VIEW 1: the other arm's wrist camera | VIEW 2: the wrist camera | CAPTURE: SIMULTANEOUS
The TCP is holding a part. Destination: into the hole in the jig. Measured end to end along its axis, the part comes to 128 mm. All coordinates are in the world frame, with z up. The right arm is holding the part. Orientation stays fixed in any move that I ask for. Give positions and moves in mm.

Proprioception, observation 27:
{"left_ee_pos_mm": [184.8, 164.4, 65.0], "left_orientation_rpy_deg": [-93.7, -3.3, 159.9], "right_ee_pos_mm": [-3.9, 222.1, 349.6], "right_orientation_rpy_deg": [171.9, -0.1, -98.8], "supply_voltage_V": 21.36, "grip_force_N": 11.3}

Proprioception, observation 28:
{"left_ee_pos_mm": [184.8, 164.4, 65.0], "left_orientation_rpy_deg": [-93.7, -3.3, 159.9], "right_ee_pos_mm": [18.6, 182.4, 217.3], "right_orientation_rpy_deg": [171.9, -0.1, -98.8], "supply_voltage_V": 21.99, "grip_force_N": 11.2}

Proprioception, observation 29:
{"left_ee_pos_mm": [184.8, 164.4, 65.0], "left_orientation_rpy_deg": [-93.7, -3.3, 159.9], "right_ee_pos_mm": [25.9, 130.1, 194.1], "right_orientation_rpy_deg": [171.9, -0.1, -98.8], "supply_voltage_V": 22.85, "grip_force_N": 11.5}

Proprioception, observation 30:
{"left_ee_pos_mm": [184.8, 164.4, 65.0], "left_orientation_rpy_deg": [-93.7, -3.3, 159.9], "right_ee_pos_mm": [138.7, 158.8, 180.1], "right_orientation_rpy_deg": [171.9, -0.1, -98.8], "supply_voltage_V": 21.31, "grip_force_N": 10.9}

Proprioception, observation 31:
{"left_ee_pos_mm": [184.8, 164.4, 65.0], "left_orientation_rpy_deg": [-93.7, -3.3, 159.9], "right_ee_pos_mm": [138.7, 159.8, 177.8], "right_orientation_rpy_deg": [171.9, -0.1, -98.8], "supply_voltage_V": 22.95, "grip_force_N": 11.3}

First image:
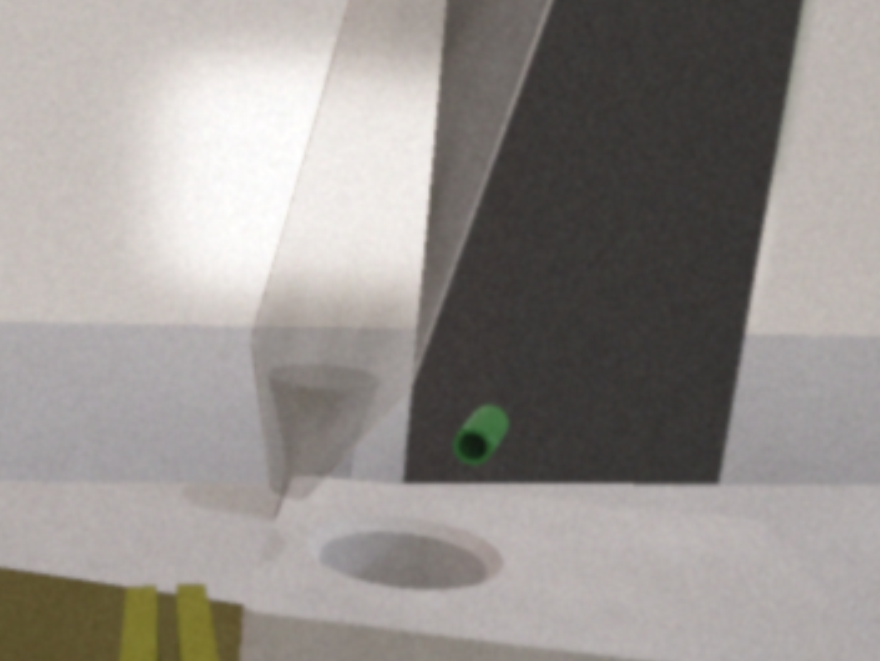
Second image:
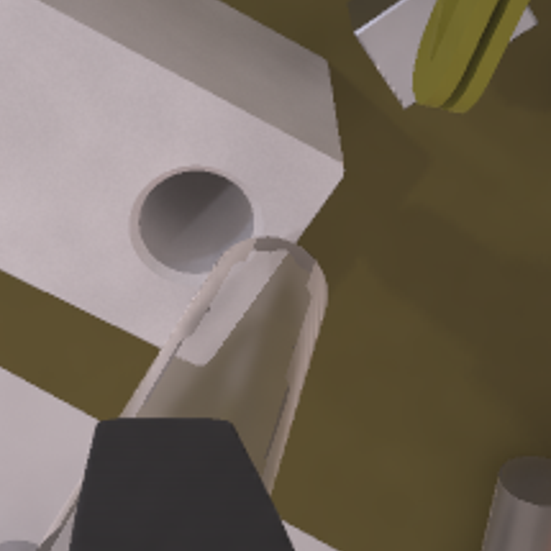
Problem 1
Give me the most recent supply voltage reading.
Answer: 22.95 V
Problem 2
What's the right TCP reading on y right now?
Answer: 159.8 mm
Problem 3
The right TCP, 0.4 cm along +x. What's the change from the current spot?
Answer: [4.0, 0.0, 0.0]
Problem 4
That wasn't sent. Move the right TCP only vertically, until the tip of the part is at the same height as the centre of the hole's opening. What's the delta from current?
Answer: [0.0, 0.0, -9.8]
